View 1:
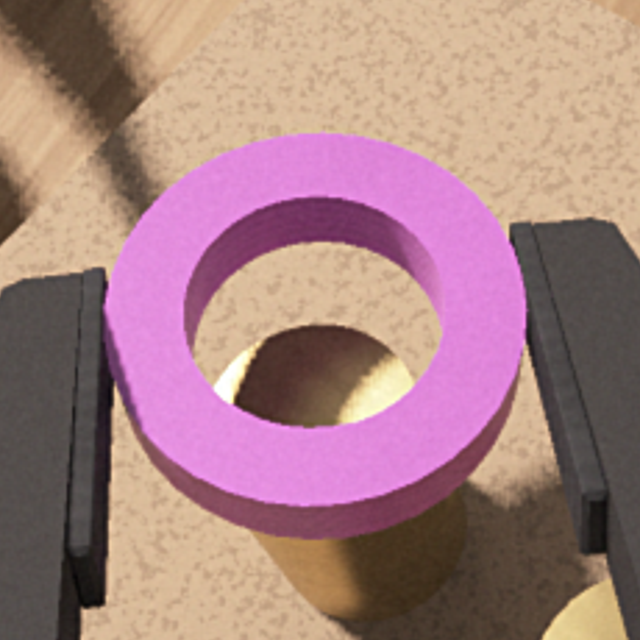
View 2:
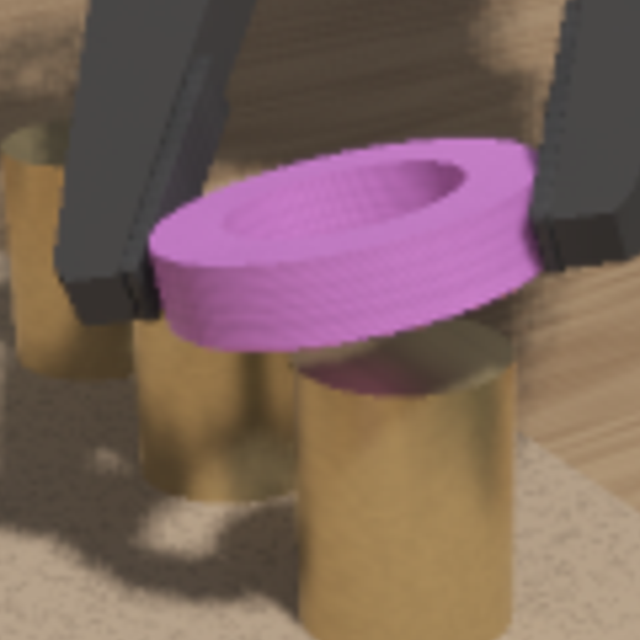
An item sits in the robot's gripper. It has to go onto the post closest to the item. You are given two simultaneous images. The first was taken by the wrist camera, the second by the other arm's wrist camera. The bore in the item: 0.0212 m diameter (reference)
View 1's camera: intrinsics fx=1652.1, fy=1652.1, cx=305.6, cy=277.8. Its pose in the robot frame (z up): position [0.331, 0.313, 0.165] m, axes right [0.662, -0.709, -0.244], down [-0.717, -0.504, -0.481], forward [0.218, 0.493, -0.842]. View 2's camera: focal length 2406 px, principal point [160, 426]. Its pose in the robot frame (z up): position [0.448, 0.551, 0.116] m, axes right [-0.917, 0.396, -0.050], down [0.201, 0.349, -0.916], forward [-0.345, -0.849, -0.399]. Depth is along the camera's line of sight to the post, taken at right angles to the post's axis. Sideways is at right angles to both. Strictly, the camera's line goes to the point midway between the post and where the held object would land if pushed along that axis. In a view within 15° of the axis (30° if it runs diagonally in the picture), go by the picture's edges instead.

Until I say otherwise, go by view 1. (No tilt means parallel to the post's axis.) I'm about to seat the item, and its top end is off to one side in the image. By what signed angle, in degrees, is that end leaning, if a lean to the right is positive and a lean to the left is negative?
10°
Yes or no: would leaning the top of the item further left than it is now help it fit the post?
yes
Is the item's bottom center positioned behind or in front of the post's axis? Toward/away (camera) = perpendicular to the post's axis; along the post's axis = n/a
Behind
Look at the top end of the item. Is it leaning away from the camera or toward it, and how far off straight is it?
Toward the camera, 5 degrees
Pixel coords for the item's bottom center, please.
[318, 350]
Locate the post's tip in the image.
[308, 423]
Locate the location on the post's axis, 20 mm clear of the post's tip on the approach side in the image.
[246, 317]
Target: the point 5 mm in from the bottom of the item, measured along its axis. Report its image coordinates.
[315, 322]
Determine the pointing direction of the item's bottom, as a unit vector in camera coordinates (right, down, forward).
[0.06, 0.49, 0.87]
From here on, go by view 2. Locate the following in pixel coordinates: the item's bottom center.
[360, 282]
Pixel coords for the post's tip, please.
[403, 353]
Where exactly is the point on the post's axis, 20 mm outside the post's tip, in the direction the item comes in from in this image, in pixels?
[400, 133]
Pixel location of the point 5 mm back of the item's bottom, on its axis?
[349, 227]
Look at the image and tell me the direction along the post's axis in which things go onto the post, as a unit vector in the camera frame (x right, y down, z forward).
[0.05, 0.92, 0.40]
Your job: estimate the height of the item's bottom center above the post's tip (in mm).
7.5 mm
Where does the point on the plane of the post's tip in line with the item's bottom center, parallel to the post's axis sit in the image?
[362, 363]
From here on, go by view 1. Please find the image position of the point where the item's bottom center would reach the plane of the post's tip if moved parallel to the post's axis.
[338, 387]
